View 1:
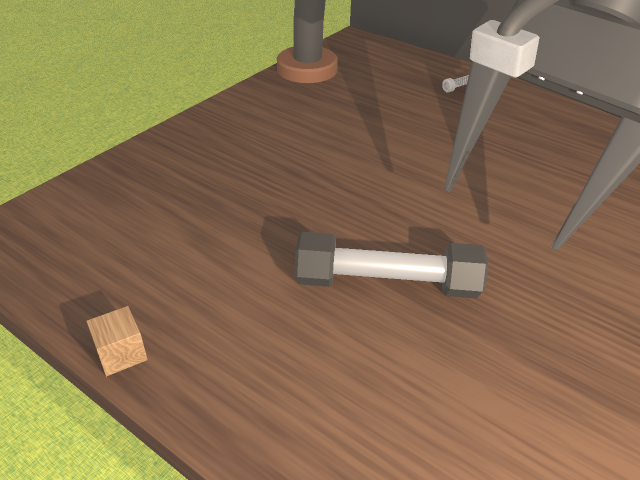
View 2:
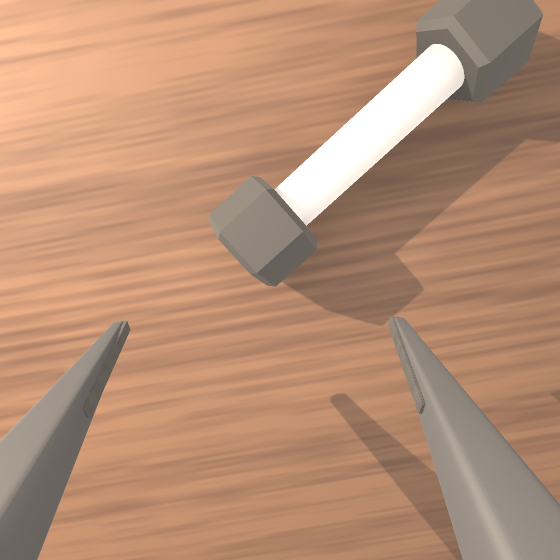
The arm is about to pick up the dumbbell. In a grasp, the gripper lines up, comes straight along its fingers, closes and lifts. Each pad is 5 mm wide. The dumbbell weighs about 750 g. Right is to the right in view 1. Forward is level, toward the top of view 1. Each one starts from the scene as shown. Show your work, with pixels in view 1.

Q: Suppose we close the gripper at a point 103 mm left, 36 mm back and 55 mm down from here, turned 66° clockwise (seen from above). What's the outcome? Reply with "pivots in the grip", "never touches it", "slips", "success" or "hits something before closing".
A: Open fingertips: (360, 331) and (397, 253)
Their height above the table: 8 mm
Way in: clear.
The fingers overlap it by 31 mm from their tips.
Width at the pads: 24 mm
Once gripped, the pads press on it about 10° from head-on.
Weight: about 750 g
Center of mass: (389, 265)
The pads can hold that.
Answer: success

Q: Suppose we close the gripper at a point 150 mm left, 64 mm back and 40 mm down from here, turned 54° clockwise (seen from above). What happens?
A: Open fingertips: (316, 348) and (339, 259)
Their height above the table: 23 mm
Way in: a finger hits the dumbbell at (349, 251).
Answer: A finger hits the dumbbell on the way in.

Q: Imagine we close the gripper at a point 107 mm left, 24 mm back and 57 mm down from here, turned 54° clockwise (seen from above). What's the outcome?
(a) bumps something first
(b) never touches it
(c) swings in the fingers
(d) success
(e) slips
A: Open fingertips: (366, 324) and (380, 244)
Their height above the table: 6 mm
Way in: clear.
The fingers overlap it by 33 mm from their tips.
Width at the pads: 24 mm
Once gripped, the pads press on it about 5° from head-on.
Weight: about 750 g
Center of mass: (389, 265)
The pads can hold that.
Answer: d
